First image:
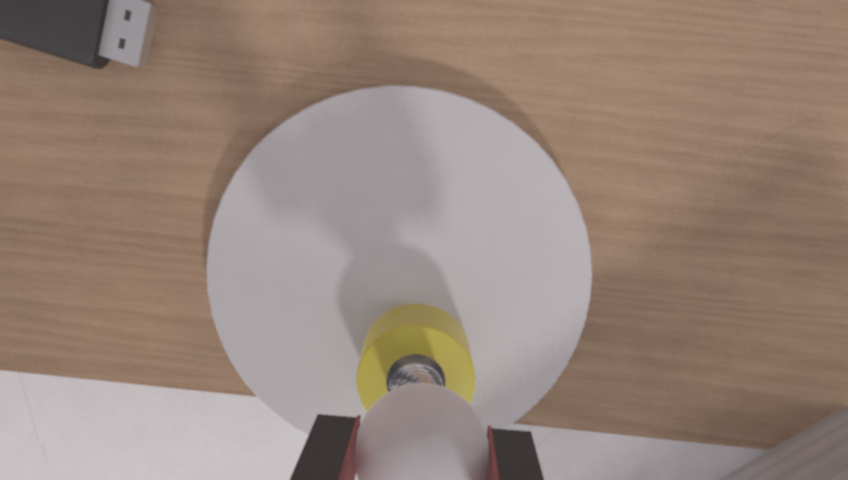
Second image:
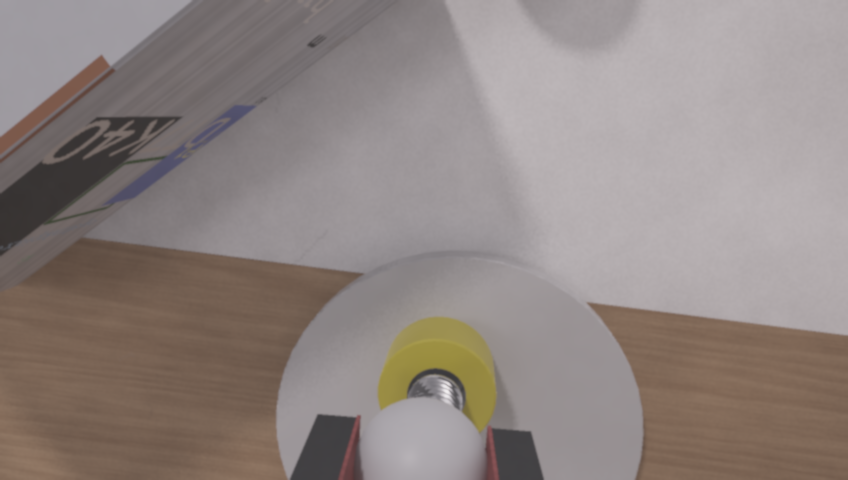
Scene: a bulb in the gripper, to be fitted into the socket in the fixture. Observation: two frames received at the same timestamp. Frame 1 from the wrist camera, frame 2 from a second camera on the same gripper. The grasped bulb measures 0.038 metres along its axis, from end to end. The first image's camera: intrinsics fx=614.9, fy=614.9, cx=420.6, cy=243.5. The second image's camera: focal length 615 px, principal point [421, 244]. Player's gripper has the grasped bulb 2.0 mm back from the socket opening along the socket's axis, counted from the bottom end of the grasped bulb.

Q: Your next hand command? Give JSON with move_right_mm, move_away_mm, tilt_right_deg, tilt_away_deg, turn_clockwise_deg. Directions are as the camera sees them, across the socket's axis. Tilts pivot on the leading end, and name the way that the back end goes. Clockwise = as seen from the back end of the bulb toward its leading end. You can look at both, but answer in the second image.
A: {"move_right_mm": 0.0, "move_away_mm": 0.3, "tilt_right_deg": 3, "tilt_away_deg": 0, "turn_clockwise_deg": 0}
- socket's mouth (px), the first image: [415, 382]
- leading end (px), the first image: [415, 387]
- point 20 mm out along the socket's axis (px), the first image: [414, 427]
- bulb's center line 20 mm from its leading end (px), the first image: [420, 434]
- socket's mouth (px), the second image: [436, 395]
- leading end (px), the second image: [435, 398]
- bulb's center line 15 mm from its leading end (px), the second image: [427, 434]
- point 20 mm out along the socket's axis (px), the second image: [430, 443]
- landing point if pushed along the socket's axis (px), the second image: [436, 394]
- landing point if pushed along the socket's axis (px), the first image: [415, 383]
